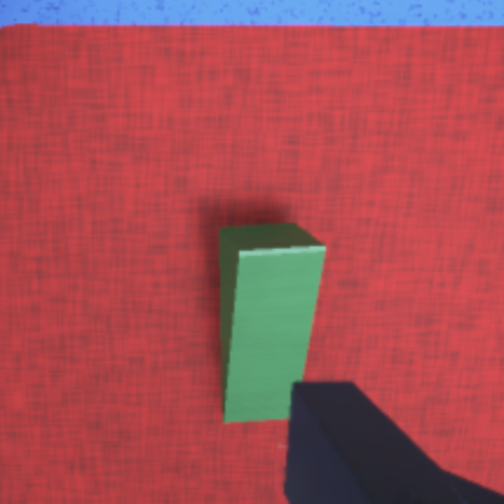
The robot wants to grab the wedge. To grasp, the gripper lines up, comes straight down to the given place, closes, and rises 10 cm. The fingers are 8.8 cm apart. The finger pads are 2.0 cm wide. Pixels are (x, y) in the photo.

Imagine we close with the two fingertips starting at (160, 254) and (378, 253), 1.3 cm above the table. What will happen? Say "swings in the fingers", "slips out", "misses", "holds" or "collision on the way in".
holds
